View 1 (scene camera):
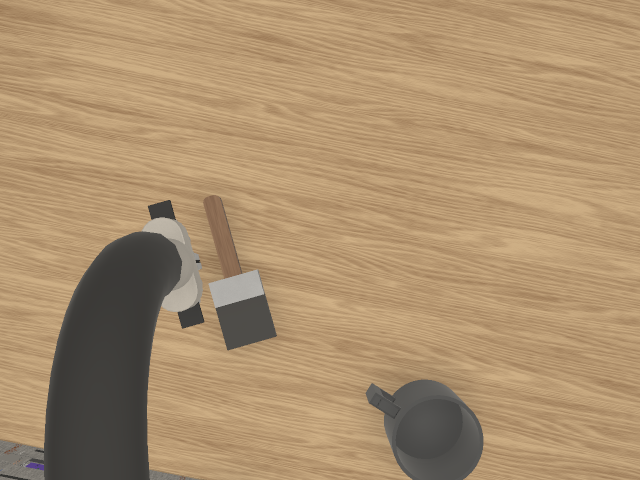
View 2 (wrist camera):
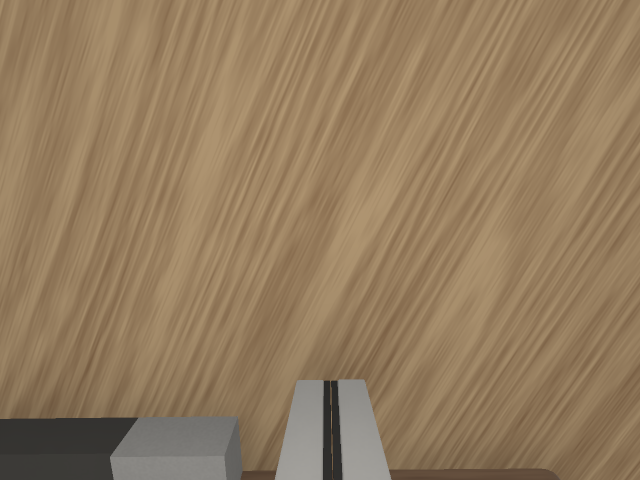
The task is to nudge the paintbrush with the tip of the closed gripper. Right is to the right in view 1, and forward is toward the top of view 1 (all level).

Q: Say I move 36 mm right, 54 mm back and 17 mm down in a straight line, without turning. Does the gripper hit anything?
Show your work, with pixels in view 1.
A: Path of the gripper's tip: [193, 262] to [230, 314]
Height above the table: 9 mm to -8 mm
After 18 mm, a finger hits the paintbrush at [210, 282].
Answer: Yes.
